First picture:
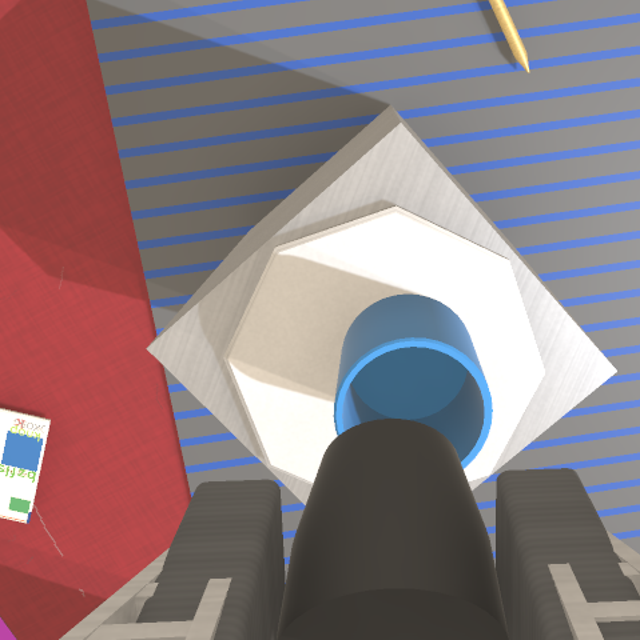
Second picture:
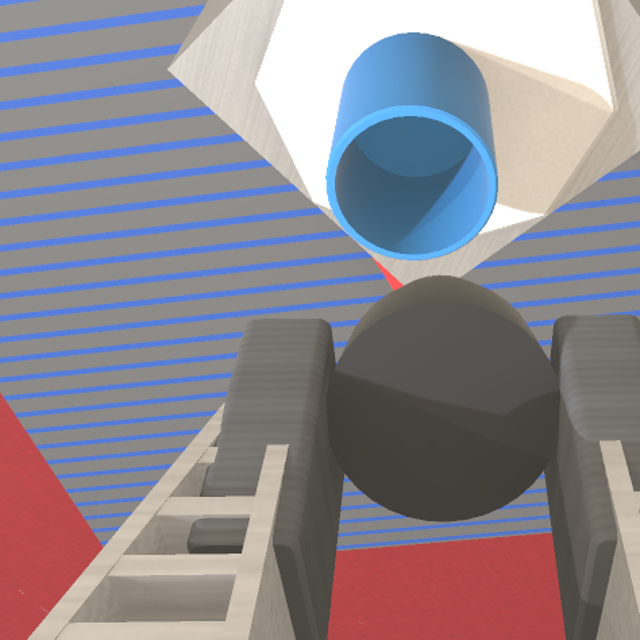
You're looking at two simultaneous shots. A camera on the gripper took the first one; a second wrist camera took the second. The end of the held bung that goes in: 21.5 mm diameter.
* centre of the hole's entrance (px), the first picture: (413, 414)
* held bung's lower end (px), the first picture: (390, 468)
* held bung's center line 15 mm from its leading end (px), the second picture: (442, 384)

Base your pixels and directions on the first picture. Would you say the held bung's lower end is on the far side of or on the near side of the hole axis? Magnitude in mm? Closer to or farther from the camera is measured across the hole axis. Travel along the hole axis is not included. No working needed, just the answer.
near side, 5 mm

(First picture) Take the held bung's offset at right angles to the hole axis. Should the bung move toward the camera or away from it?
away
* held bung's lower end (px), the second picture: (440, 341)
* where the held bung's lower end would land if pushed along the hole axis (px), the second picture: (439, 220)

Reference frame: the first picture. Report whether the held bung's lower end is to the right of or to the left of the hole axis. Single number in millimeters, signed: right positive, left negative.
-4

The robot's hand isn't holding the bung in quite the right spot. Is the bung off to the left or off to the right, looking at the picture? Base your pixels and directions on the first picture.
It's off to the left.
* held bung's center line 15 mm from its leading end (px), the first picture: (391, 577)
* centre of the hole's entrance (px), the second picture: (412, 189)
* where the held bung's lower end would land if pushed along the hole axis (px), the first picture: (387, 384)
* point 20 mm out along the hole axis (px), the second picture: (409, 269)
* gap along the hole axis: 28 mm

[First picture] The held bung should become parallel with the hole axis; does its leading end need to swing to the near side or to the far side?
far side

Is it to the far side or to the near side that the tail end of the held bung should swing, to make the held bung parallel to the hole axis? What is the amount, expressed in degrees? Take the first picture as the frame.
near side, 22°

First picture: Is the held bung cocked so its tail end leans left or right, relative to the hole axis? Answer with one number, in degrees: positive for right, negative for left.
-2

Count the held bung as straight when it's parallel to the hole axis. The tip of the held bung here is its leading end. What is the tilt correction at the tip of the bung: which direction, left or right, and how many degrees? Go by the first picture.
Left, 2°
